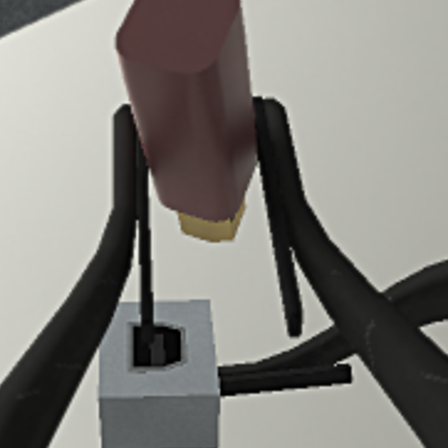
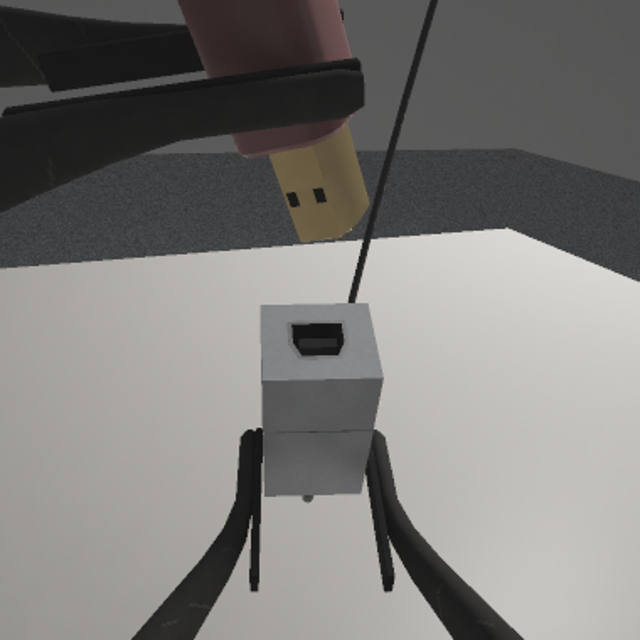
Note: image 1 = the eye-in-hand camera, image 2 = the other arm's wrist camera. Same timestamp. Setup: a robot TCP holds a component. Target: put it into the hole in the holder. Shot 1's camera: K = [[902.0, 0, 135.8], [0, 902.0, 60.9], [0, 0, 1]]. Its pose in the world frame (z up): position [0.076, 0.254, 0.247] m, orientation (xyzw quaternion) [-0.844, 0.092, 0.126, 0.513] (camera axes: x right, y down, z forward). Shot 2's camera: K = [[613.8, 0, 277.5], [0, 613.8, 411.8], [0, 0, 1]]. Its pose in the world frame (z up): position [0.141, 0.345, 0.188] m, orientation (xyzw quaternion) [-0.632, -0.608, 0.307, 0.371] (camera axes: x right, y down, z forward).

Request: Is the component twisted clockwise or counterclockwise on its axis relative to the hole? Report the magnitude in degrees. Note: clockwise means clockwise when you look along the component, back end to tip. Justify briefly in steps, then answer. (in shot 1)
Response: Across its tip, its midline runs from (192, 210) to (239, 225)
Matched to the hole, that would run from (190, 220) to (241, 214)
So it's rolled about 26° clockwise
So: 26 deg clockwise
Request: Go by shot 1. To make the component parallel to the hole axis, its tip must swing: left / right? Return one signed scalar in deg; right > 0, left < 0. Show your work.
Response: Tip at (215, 217)
30 mm back along its center line: (193, 98)
If it were straight, that would be at (220, 38)
The difference has a component of 29.1 px left
At about 8.16 px/mm, that's 29.1 / 8.16 = 3.6 mm
Its back end leans asin(3.6 / 30) = 7° that way, so its tip points right
So: -7
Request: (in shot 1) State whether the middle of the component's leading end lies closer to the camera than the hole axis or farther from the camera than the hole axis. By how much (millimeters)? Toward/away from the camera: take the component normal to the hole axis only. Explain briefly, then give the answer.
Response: Shot 1: tip at (215, 217), hole at (157, 345)
Shot 2: tip at (331, 225), hole at (318, 339)
Let g be the gap along the axis, d the offset away from shot 1's camera, and s the offset to the right in shot 1
s ≈ 8.9 mm
In shot 1 it looks 17.5 mm out along the axis: 0.66 g + 0.75 d - 0.03 s = 17.5
In shot 2 it looks 0.6 mm across the axis (right is positive): 1.0 d + 0.07 s = 0.6
Solving: g = 26.9 mm, d = 0.0 mm
So: 0.0 mm
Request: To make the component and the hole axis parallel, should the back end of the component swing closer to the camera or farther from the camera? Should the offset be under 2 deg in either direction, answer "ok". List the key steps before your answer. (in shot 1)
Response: If it were straight, the component would be seen about 49° from end-on
It's seen about 28° from end-on
Its back end leans 49 - 28 = 21° closer to the camera, so its tip points farther from the camera
So: Farther
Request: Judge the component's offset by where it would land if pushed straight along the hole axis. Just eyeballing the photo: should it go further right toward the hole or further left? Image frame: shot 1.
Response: It should go further left.
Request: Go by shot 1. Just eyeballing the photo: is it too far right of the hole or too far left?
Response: It's too far right.
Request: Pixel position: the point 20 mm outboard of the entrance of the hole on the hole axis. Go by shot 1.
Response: (155, 253)
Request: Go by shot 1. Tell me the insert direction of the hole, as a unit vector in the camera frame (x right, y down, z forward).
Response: [0.03, 0.85, 0.52]
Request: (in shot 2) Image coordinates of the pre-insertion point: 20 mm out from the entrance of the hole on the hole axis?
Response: (326, 235)
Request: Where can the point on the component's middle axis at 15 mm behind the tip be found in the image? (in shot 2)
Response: (291, 102)
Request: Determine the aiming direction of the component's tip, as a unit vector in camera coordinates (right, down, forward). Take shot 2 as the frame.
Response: [0.34, 0.70, 0.62]
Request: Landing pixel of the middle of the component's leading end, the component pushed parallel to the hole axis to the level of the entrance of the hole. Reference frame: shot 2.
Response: (319, 377)
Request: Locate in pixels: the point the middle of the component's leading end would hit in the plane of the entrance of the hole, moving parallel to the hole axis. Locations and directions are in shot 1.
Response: (212, 347)
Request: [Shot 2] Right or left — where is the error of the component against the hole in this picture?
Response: Right
